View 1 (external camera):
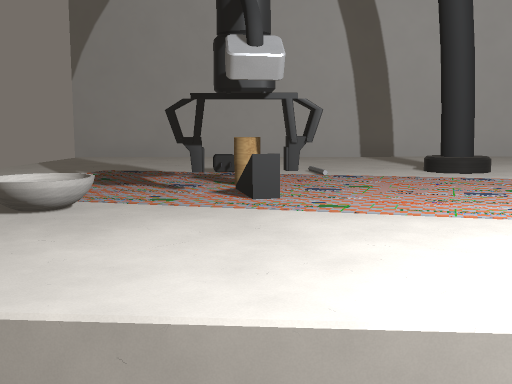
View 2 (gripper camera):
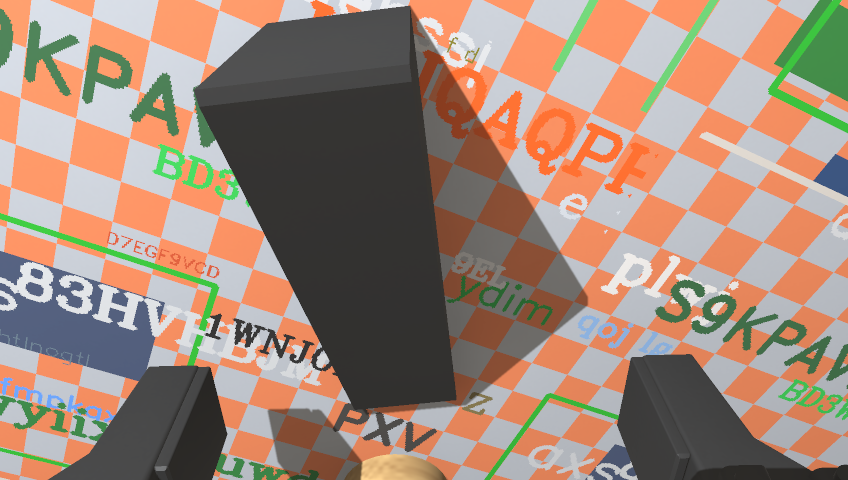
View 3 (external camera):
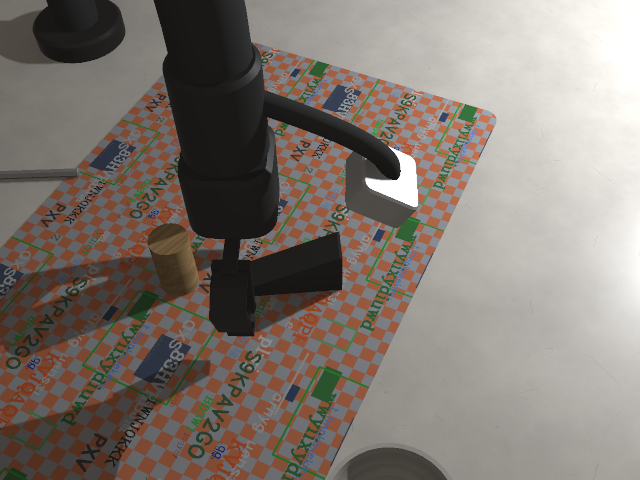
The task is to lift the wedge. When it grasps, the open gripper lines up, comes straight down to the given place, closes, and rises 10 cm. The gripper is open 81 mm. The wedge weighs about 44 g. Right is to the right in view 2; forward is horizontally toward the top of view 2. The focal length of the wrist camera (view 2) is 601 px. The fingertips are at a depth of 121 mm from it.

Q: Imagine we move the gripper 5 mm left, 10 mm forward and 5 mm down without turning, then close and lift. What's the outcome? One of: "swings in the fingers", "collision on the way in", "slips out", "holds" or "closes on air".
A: holds

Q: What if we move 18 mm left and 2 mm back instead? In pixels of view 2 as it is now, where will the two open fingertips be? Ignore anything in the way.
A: (132, 410) and (532, 401)

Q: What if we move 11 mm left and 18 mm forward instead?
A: (143, 331) and (579, 321)
